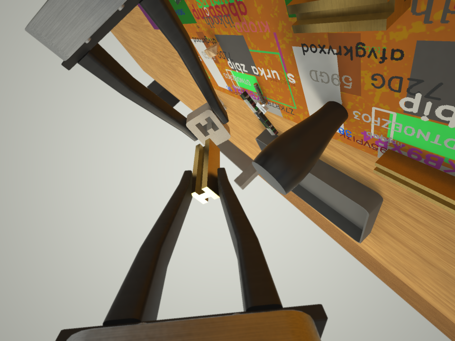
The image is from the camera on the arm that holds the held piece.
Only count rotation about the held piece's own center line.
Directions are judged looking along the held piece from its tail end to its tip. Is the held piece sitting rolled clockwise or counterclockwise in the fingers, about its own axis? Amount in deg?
counterclockwise, 31°
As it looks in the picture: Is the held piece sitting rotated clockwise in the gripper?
no
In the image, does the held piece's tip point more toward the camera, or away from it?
away
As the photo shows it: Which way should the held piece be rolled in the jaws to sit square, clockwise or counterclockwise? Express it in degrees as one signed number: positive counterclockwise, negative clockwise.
-31
